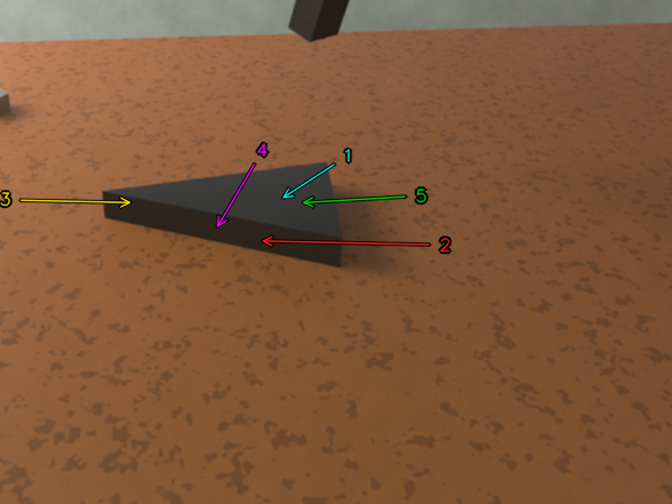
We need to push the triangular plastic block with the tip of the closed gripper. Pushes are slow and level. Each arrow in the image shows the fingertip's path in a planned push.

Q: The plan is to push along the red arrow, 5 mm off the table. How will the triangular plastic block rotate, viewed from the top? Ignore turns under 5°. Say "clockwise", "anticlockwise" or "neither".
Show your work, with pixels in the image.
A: The push goes from (429, 244) to (263, 241).
In the image, it goes mostly left.
The center of mass is at (256, 208). Projected to the push's height, it's at (255, 212).
The push's line passes below the center of mass.
Pushing left, below the center of mass, turns it clockwise.
Answer: clockwise
